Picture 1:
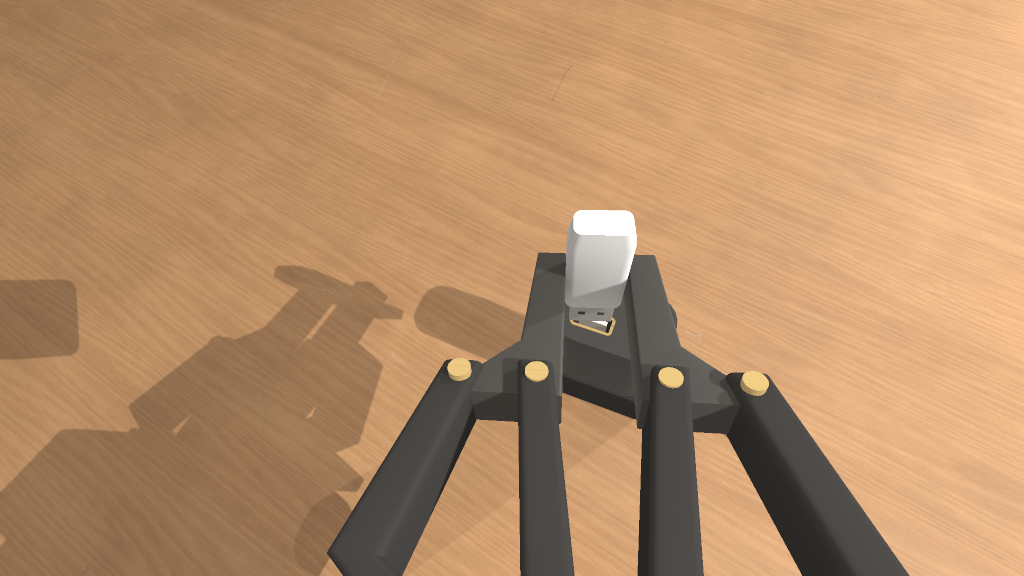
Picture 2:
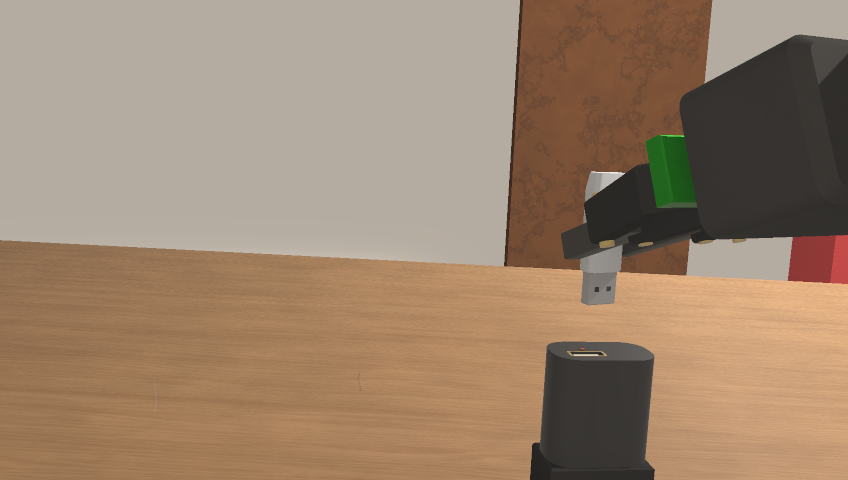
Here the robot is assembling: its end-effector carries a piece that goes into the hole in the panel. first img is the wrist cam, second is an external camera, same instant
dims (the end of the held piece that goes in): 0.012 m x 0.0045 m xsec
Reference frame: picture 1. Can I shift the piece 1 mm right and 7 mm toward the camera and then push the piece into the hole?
No. That move goes the wrong way. Turn the piece 18° clockwise, as seen from its rear end. Shift the piece 1 mm right and 7 mm away from the camera. Then slide it straight in.
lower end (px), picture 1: (589, 313)
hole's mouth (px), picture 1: (592, 321)
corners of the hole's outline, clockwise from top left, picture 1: (577, 308), (612, 320), (608, 333), (572, 321)
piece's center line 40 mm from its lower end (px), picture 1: (600, 241)
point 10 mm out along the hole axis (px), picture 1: (594, 308)
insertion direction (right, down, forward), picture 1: [0.08, 0.44, 0.89]
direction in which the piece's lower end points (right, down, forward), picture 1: [0.08, 0.44, 0.89]
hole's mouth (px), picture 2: (586, 353)
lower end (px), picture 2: (597, 303)
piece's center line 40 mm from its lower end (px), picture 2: (606, 193)
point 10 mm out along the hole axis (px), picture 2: (588, 327)
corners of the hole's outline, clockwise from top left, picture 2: (569, 351), (600, 351), (604, 355), (573, 355)
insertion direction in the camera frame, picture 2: [-0.04, 0.99, 0.15]
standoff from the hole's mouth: 21 mm
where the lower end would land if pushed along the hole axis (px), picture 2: (593, 359)
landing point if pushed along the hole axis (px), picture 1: (586, 339)
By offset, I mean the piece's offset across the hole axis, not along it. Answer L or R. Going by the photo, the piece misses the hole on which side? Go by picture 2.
R
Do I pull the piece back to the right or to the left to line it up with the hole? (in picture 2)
left
